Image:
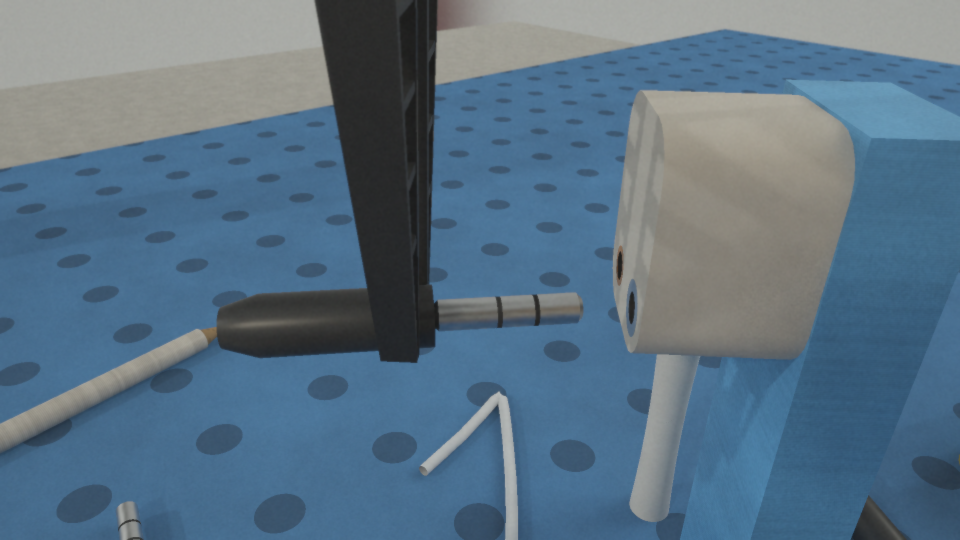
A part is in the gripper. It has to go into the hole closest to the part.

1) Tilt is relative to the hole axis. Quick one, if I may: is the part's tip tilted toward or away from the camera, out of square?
Away

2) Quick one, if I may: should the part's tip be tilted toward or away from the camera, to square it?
Toward

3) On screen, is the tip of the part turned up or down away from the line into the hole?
up

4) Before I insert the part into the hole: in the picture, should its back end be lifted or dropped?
Lifted
